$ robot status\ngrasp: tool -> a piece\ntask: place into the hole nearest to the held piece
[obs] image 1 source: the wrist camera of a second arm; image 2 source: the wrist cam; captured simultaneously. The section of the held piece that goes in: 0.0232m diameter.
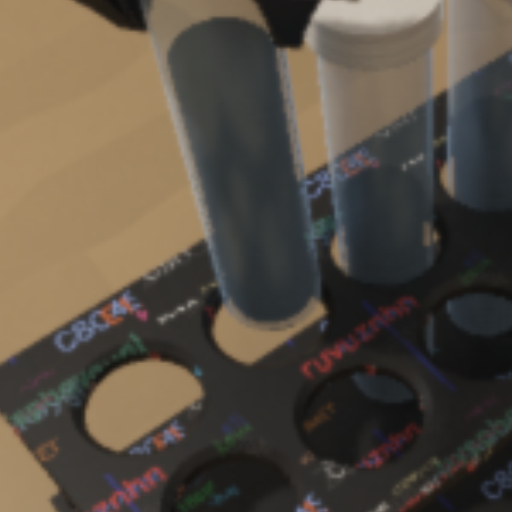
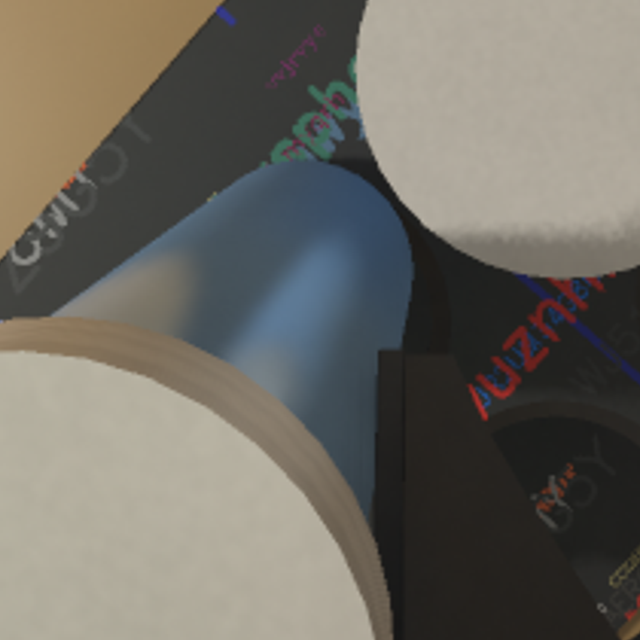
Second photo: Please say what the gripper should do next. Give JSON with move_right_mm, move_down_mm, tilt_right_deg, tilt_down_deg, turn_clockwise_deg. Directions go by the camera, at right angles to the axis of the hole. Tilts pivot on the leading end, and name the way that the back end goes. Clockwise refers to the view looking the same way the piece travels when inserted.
{"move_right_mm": 0.0, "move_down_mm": 5.7, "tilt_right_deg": 0, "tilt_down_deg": -1, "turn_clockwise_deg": 0}
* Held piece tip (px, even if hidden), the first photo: [272, 292]
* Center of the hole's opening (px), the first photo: [268, 313]
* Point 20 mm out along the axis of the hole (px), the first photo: [256, 258]
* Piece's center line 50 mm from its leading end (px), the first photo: [240, 142]
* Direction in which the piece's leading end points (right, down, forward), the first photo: [0.00, 0.48, 0.88]
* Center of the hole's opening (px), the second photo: [303, 322]
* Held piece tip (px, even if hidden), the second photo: [302, 269]
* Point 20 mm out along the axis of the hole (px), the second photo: [286, 350]
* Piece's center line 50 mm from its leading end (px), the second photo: [251, 349]
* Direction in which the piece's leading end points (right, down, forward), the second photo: [0.10, -0.06, 0.99]
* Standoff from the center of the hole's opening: 0 mm
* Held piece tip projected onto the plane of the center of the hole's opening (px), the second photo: [302, 268]
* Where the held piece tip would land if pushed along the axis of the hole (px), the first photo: [273, 293]
